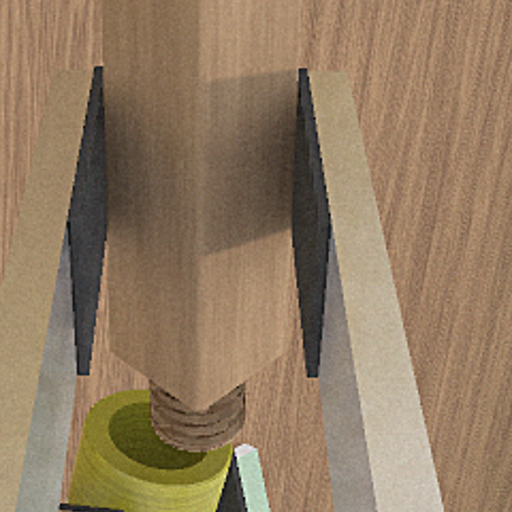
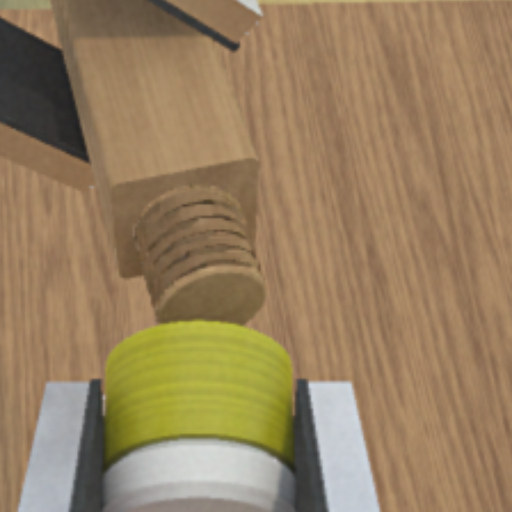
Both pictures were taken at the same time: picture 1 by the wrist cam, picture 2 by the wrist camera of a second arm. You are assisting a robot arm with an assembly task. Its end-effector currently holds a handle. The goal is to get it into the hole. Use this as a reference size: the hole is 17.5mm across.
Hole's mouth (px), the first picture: (159, 434)
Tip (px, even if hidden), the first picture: (197, 418)
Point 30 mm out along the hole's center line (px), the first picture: (199, 284)
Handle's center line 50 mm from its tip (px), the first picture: (200, 160)
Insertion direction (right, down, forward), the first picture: [-0.23, 0.88, 0.41]
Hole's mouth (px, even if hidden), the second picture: (198, 368)
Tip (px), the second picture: (212, 307)
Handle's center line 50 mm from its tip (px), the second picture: (133, 47)
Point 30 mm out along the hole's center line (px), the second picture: (198, 188)
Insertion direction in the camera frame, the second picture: [0.00, 0.91, -0.41]
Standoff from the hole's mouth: 6.3 mm
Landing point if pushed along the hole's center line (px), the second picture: (212, 348)
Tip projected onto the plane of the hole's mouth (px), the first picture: (188, 449)

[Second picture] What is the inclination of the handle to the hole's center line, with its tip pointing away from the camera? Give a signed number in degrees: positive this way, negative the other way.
-4

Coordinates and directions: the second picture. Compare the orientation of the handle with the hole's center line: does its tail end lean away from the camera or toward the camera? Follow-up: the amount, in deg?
Away, 4°

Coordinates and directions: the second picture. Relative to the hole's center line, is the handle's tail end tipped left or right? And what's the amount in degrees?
Left, 14°

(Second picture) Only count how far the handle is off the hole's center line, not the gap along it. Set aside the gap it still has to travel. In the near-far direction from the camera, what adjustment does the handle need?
Move it farther from the camera.

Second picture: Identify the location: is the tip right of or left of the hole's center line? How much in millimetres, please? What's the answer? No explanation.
Right, 1.9 mm

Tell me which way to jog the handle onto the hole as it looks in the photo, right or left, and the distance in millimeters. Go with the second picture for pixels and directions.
Left, 1.9 millimeters

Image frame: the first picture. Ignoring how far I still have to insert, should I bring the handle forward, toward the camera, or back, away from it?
I should bring it back.

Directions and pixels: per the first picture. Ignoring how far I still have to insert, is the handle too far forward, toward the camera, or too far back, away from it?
It's too far forward.

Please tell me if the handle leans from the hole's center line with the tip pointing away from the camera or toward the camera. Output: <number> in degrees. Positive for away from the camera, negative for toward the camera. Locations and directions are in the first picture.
+9
